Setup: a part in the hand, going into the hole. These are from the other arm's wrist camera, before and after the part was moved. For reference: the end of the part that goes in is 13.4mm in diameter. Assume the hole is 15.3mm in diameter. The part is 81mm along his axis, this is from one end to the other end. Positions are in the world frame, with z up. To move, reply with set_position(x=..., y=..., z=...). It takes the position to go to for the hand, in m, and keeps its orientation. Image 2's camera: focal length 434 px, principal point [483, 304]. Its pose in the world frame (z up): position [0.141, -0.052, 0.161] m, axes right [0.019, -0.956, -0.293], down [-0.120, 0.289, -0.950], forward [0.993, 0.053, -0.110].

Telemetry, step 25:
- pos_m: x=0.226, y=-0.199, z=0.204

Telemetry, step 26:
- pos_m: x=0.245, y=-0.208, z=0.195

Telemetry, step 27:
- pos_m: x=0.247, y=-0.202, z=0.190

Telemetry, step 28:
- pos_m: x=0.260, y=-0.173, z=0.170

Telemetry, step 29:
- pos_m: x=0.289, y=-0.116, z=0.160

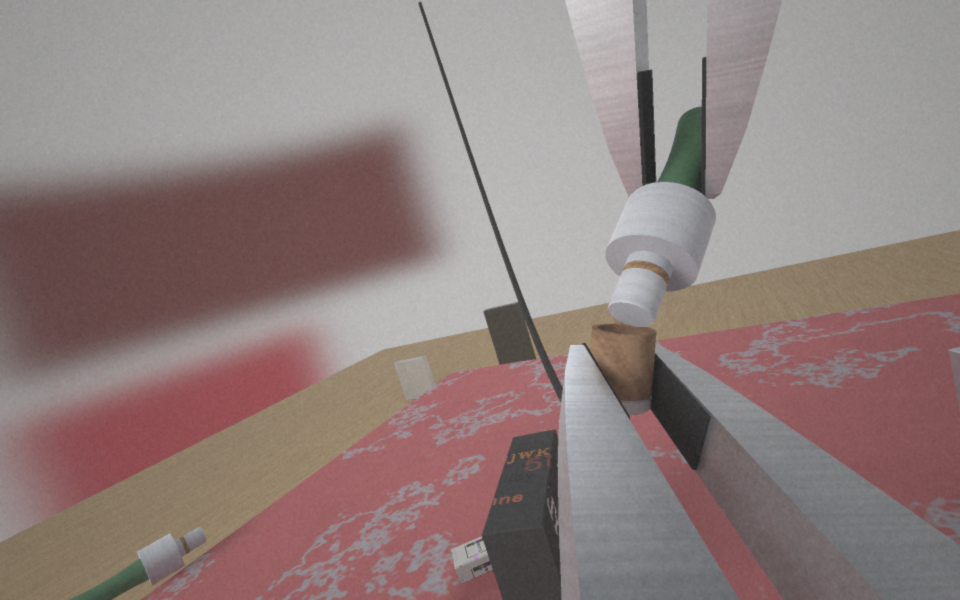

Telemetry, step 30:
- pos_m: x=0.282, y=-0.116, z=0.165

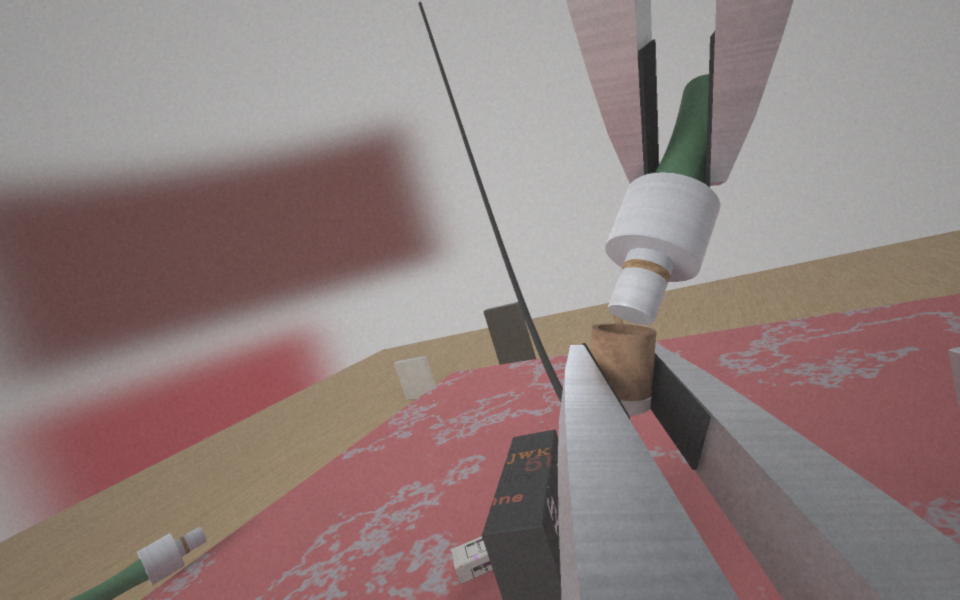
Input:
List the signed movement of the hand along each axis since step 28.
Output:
x=0.022, y=0.057, z=-0.005
